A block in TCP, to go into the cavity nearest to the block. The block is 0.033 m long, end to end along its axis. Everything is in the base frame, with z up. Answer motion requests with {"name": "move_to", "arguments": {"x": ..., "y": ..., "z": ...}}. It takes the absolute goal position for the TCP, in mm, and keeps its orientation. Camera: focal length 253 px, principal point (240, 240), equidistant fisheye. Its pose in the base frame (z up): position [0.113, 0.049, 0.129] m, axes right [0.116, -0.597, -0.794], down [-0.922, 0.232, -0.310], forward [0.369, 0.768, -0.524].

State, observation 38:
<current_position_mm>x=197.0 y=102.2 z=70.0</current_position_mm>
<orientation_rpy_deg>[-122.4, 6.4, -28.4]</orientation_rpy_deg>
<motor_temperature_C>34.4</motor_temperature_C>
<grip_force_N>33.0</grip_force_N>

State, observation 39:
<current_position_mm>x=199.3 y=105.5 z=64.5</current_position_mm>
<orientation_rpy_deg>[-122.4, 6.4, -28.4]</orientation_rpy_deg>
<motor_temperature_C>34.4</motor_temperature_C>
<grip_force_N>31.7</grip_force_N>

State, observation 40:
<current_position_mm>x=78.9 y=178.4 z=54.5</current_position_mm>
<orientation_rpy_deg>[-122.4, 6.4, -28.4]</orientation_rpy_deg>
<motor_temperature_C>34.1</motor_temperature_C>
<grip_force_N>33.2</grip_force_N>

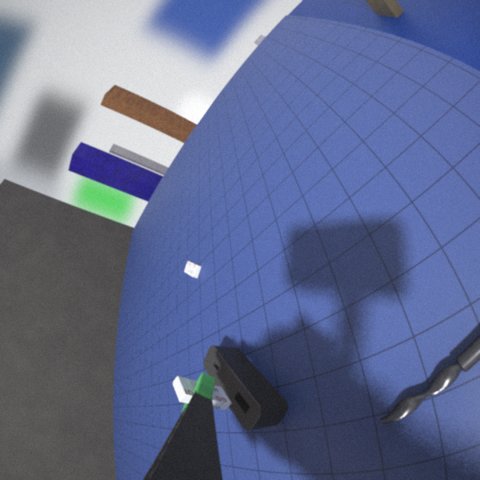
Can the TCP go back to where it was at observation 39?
{"name": "move_to", "arguments": {"x": 199.3, "y": 105.5, "z": 64.5}}
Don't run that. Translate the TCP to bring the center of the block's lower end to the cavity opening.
{"name": "move_to", "arguments": {"x": 75.0, "y": 179.5, "z": 40.1}}
